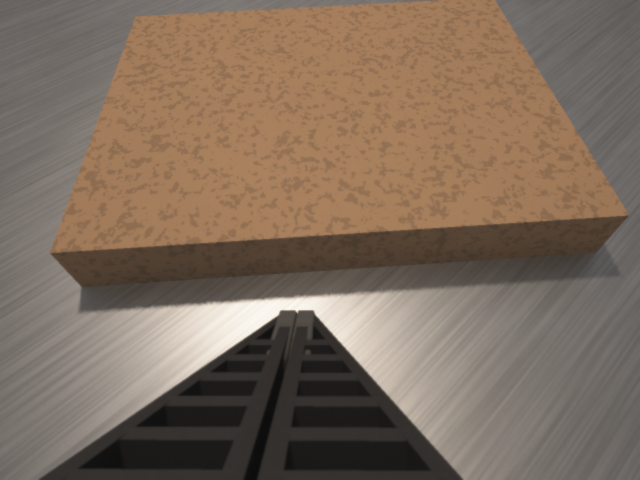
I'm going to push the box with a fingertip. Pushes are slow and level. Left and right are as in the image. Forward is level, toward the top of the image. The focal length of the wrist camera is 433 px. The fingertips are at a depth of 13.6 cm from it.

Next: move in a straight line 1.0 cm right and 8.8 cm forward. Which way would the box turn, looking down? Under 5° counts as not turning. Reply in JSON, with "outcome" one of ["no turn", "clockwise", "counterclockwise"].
{"outcome": "no turn"}
